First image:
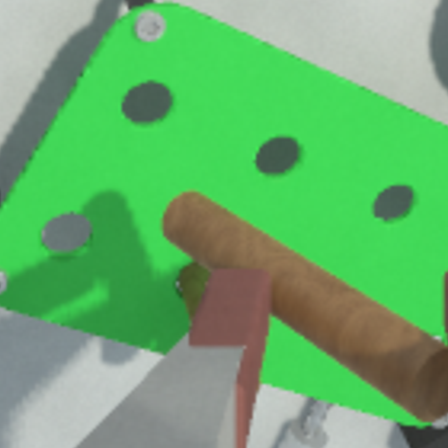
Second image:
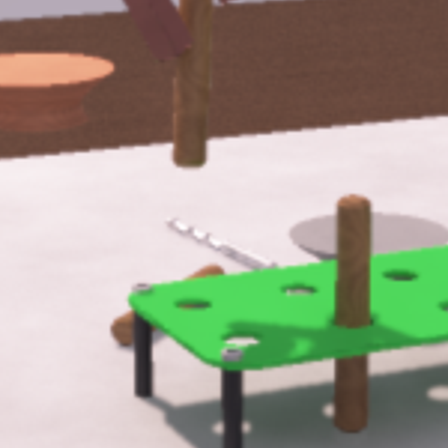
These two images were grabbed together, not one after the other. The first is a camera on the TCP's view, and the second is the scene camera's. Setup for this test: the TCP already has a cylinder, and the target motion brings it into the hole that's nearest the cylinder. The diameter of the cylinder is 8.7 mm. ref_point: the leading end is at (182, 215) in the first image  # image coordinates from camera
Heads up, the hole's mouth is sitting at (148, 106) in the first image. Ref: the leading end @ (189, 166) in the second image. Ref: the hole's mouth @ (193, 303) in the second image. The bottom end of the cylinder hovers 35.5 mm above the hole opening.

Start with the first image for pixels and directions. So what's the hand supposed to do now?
Swing the cylinder's rear end 21° left and 5° away from the camera, pivoting on its leading end. Shift the cylinder 1 mm away from the camera. Then guide it straight in.

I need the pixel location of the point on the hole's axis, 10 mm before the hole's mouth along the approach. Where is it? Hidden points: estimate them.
(157, 134)

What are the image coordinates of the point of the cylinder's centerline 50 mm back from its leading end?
(391, 353)

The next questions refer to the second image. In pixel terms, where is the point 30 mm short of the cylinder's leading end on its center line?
(194, 47)

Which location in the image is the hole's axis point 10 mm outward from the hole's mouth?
(193, 265)

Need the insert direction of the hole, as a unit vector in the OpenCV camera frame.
[0.01, 0.95, 0.31]

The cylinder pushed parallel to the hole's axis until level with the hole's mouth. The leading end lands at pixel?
(190, 303)

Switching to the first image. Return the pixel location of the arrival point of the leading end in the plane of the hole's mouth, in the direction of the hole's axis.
(145, 103)
